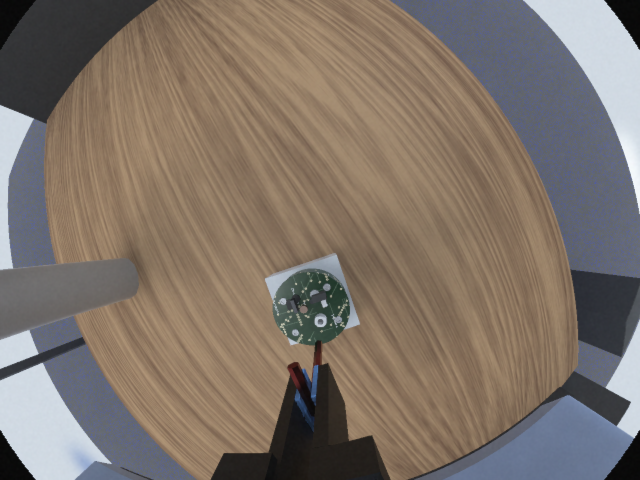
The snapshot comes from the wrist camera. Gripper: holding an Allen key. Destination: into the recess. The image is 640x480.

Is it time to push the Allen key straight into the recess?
Yes. It's lined up and straight, so guide it straight in.
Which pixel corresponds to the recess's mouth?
(320, 321)
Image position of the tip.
(318, 342)
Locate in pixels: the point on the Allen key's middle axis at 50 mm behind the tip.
(315, 394)
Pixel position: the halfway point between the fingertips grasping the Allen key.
(318, 387)
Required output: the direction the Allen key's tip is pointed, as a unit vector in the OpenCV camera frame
[0.02, 0.00, 1.00]
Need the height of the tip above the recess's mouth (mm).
36.7 mm
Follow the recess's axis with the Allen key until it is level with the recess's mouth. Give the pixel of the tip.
(320, 321)
